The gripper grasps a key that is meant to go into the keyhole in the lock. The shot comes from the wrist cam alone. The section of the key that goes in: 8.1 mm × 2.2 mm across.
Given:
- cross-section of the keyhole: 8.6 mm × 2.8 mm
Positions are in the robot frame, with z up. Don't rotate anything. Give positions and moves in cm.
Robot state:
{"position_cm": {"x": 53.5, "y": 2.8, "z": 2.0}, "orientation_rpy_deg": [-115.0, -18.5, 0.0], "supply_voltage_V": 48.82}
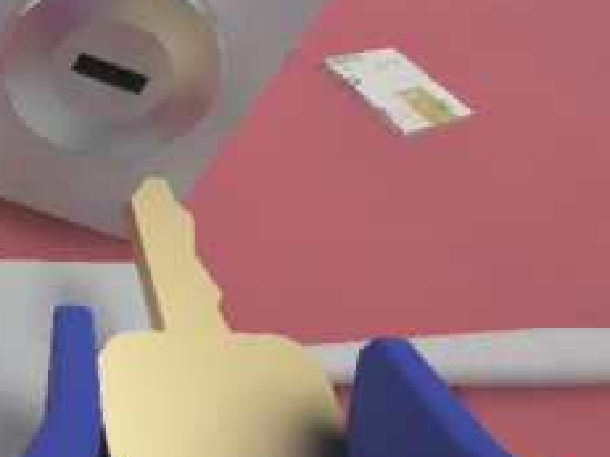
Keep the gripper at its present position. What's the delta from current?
{"x": 0.0, "y": 0.0, "z": 0.0}
